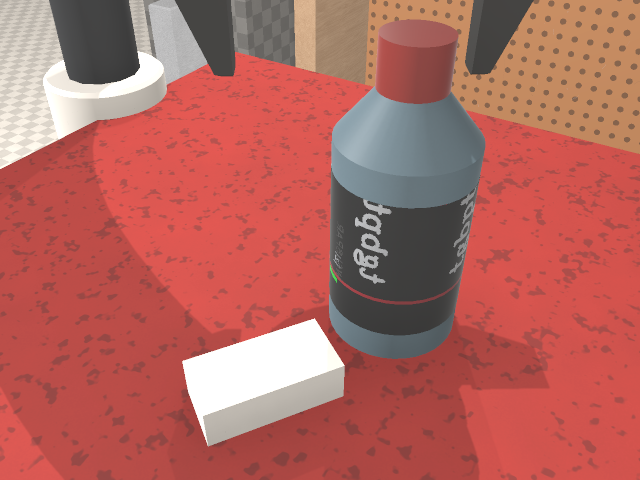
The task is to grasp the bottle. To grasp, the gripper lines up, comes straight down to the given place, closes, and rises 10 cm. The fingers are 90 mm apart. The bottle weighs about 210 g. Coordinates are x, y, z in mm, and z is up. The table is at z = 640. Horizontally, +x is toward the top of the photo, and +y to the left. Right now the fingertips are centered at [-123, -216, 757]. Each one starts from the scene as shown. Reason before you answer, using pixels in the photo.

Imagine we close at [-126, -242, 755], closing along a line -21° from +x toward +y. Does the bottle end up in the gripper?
Open fingertips: [385, 130] and [444, 39]
Their height above the table: 115 mm
Way in: clear.
The fingers overlap it by 21 mm from their tips.
Width at the pads: 29 mm
Once gripped, the pads press on it head-on.
Weight: about 210 g
Center of mass: [400, 217], 0 mm horizontally from the middle of where it's gripped
The pads can hold that.
Answer: Yes

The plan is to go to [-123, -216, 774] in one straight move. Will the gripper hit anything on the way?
Path of the gripper's tip: [351, 70] to [353, 26]
Height above the table: 117 mm to 134 mm
Nothing is in the way.
Answer: No.

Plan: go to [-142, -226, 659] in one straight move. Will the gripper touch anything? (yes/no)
Path of the gripper's tip: [351, 70] to [368, 292]
Height above the table: 117 mm to 19 mm
After 18 mm, a finger hits the bottle at [471, 120].
Answer: yes
